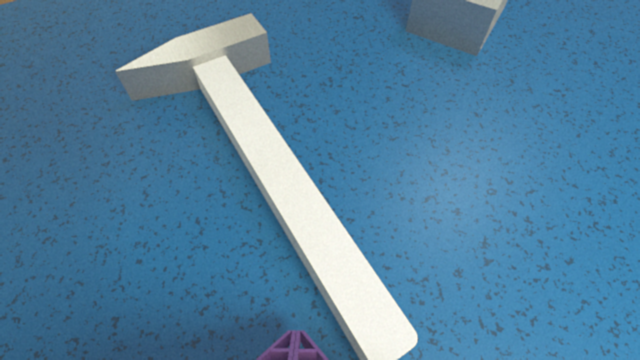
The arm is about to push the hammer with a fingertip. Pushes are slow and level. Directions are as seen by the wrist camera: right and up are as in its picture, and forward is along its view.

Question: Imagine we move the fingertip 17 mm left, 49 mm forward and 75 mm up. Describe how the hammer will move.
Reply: It slides, and turns counterclockwise by about 5° (seen from above).
